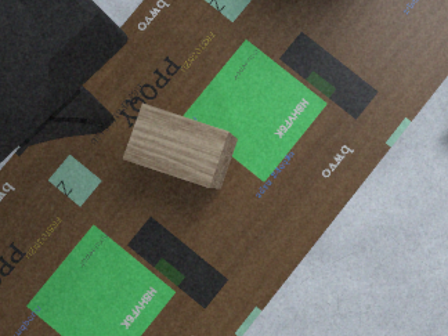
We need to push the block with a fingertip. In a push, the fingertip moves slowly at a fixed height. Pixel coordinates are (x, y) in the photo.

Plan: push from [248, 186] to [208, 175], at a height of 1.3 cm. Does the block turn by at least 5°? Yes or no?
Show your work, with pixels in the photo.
In the photo, it goes mostly left.
The center of mass is at [184, 148].
The push's line passes below the center of mass.
Pushing left, below the center of mass, turns it clockwise.
Answer: Yes
